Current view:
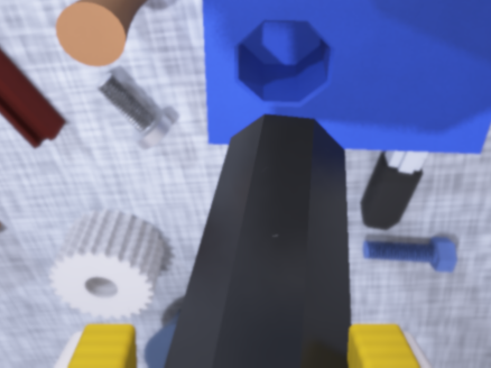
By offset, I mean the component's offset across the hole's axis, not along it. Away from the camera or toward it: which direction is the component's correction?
Toward the camera.
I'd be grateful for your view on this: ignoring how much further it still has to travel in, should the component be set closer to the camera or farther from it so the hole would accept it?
closer
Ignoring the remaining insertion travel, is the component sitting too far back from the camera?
Yes.
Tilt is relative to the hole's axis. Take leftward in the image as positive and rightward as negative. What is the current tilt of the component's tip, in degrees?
-6°
